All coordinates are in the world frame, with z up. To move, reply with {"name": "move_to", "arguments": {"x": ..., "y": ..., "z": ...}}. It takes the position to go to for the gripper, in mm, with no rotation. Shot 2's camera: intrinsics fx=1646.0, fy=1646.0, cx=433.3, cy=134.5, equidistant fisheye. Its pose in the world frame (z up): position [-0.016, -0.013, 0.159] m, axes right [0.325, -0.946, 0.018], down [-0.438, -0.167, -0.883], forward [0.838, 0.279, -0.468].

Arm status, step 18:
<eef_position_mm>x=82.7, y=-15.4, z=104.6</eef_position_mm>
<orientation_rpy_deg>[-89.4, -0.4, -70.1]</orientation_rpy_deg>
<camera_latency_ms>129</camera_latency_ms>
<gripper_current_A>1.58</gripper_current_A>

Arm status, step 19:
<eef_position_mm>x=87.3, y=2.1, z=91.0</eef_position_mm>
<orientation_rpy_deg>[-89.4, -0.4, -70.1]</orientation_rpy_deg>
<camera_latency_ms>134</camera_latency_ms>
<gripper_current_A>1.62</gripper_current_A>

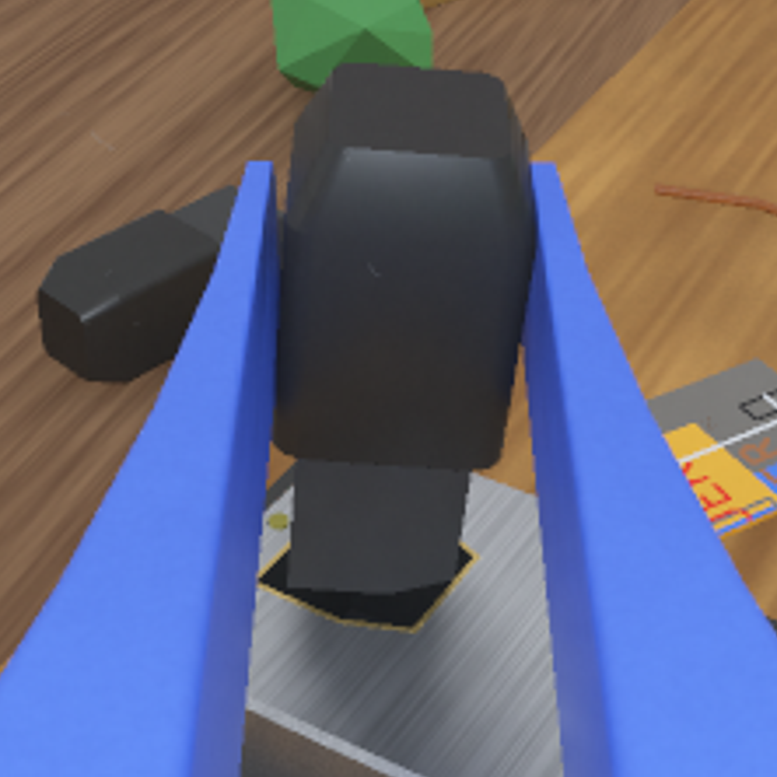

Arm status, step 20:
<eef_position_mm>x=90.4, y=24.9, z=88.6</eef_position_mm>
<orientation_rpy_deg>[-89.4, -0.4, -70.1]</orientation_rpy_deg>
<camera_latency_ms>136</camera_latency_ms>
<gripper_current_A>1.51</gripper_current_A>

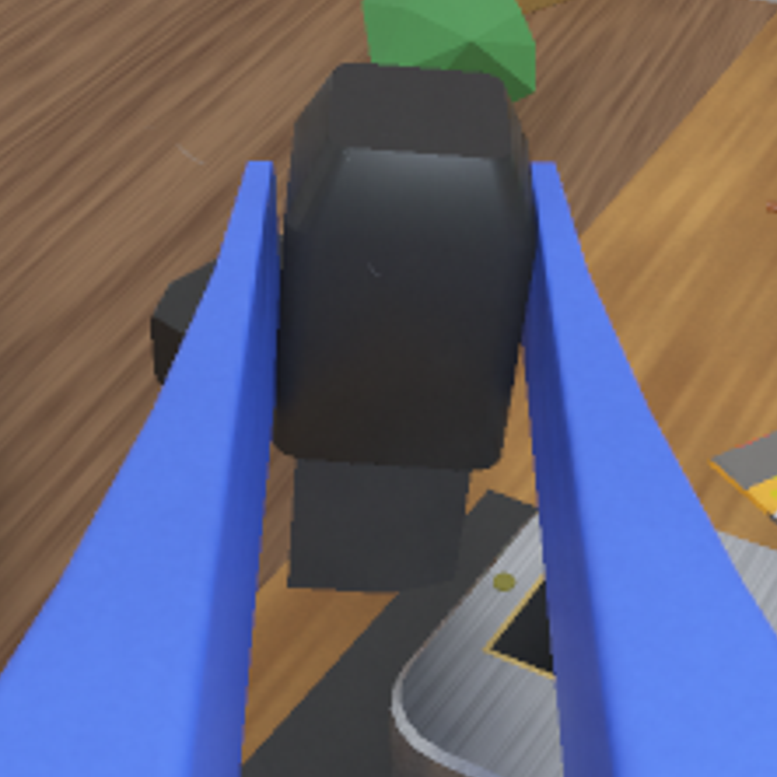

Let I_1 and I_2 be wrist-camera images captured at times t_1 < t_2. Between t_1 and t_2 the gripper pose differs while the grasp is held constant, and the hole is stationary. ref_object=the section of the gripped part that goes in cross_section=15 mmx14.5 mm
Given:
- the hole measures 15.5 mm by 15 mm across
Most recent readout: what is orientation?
[-89.4, -0.4, -70.1]
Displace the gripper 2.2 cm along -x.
{"name": "move_to", "arguments": {"x": 68.4, "y": 24.9, "z": 88.6}}
